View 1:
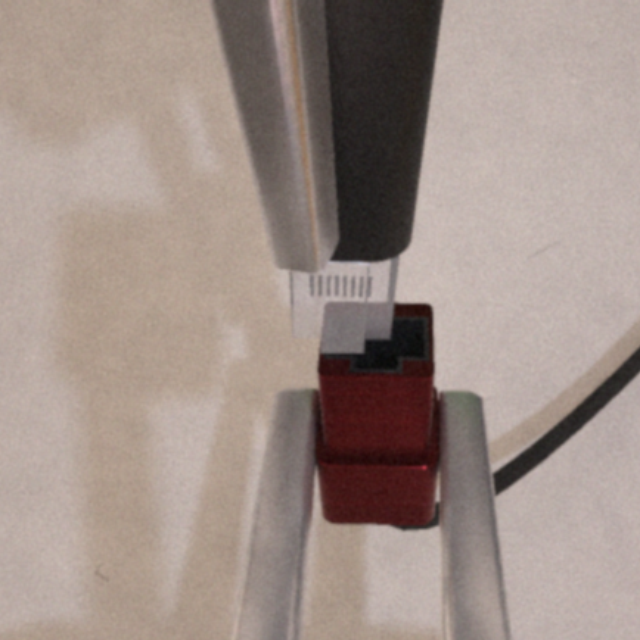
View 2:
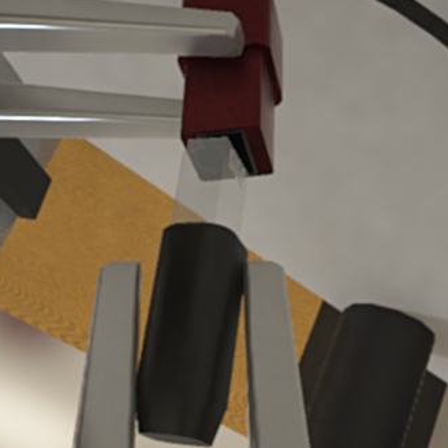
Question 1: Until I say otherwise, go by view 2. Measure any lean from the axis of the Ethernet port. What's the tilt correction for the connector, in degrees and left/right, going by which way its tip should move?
6° left
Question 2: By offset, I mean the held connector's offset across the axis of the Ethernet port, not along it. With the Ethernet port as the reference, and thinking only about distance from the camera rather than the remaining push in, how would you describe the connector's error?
Closer to the camera than the target
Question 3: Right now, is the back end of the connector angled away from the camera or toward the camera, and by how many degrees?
Away from the camera, 6 degrees
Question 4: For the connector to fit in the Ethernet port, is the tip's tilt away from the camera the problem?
No
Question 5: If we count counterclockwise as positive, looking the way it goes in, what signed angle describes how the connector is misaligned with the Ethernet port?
4°
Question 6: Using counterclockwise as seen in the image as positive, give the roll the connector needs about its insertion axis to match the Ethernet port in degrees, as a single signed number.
-4
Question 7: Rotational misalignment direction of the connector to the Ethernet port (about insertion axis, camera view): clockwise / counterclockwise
counterclockwise
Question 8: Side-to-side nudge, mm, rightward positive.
1 mm
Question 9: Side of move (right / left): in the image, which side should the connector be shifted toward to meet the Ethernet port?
Right
